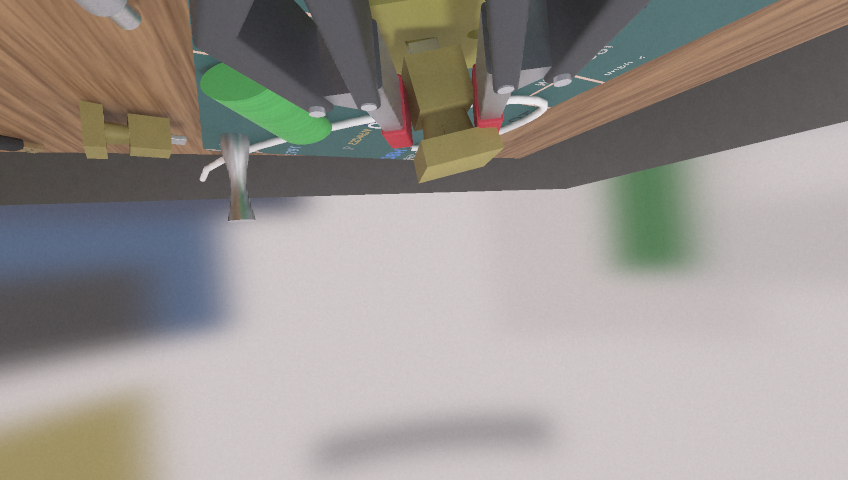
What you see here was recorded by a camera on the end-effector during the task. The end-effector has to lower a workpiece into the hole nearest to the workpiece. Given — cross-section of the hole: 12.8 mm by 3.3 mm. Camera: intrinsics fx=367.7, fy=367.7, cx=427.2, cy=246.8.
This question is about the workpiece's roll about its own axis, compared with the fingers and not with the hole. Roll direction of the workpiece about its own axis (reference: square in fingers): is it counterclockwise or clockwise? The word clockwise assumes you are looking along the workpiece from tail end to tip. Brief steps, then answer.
Across its tip, its midline runs from (407, 45) to (435, 39)
Square in the fingers, that would run from (408, 47) to (435, 37)
So it's rolled about 14° clockwise
Answer: Clockwise
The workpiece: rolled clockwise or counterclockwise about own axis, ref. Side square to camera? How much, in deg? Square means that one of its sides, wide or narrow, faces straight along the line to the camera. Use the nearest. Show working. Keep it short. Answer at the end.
Across its tip, its midline runs from (407, 45) to (435, 39)
Square to the camera, that would run from (408, 47) to (435, 37)
So it's rolled about 17° clockwise
Answer: Clockwise, 17°
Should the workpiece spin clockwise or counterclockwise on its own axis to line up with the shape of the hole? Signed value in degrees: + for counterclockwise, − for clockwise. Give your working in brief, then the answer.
Across its tip, its midline runs from (407, 45) to (435, 39)
Matched to the hole, that would run from (408, 47) to (435, 37)
So it's rolled about 14° clockwise
Answer: +14
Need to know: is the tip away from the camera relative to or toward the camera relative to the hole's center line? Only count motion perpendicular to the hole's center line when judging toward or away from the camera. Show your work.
Tip at (421, 42), hole at (420, 41)
Gap along the axis ≈ 3.4 mm
Pushed straight in, it lands at (421, 34)
Its miss has a component of 7.7 px toward the camera
Scale that way ≈ 1.37 px/mm
Offset = 7.7 / 1.37 = 5.6 mm
Answer: Toward
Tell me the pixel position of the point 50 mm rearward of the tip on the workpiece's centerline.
(456, 160)
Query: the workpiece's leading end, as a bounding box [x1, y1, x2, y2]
[407, 37, 436, 47]
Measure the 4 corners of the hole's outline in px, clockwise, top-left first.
(405, 42), (435, 37), (436, 41), (406, 46)
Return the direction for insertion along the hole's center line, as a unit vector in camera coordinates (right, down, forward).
[-0.09, -1.00, 0.00]
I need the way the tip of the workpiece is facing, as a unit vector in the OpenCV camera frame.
[-0.28, -0.96, 0.01]
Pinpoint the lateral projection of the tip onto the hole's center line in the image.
(421, 50)
